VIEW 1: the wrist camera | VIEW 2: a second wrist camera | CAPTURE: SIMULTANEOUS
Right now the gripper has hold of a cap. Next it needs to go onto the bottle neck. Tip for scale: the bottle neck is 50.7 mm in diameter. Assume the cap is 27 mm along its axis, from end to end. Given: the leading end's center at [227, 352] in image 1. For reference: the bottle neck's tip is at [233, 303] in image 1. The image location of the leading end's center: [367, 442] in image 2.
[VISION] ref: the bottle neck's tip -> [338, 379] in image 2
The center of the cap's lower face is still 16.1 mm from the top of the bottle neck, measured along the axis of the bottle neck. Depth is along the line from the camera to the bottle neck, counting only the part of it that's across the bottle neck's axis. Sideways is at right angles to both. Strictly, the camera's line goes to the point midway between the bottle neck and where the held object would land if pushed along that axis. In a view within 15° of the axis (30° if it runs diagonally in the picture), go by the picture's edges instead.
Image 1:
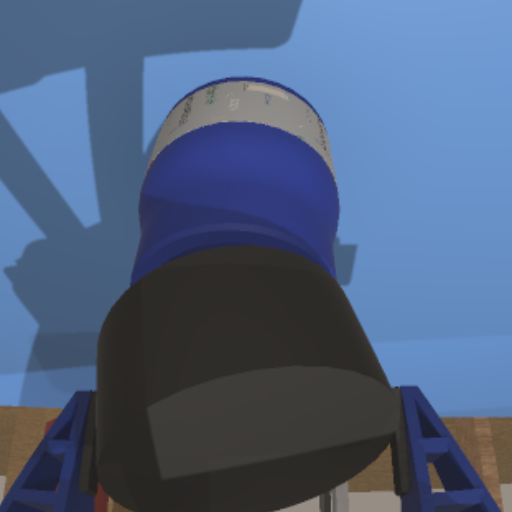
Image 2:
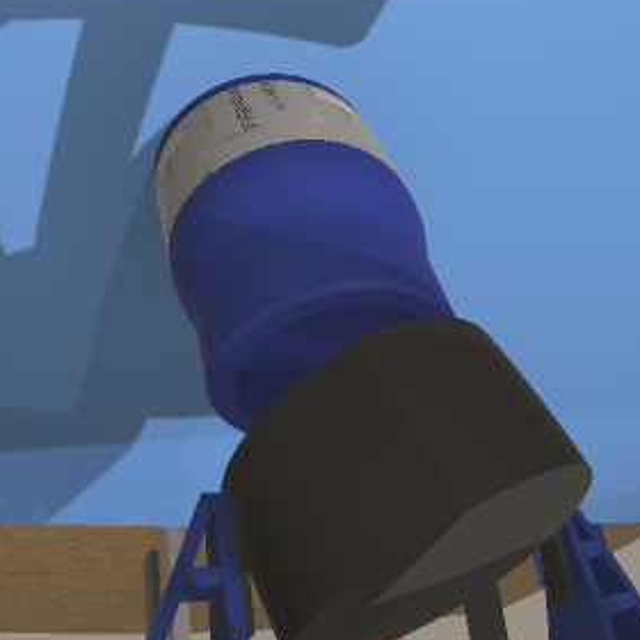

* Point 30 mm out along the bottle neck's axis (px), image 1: [227, 420]
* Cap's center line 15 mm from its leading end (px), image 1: [241, 410]
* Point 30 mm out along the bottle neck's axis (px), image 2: [375, 528]
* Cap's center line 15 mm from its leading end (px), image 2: [411, 515]
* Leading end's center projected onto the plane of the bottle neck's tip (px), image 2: [345, 365]
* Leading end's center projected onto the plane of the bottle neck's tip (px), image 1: [231, 292]
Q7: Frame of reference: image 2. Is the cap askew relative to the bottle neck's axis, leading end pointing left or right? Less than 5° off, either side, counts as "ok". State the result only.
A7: Left
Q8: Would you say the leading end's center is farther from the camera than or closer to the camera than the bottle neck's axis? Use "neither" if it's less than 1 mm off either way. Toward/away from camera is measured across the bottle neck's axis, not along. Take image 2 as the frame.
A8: Closer
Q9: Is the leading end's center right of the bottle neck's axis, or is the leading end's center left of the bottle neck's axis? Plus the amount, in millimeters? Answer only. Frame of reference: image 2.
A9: 2.0 mm right
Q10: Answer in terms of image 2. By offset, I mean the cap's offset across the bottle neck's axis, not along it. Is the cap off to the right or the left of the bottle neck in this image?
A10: The right
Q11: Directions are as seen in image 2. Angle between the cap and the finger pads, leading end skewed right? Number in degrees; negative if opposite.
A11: -13
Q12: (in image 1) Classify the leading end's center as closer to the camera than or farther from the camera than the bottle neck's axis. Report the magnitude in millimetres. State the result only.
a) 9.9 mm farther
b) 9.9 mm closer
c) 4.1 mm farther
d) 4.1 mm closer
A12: d
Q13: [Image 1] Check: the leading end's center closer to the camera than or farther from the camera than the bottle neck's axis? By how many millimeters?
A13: 4.1 mm closer
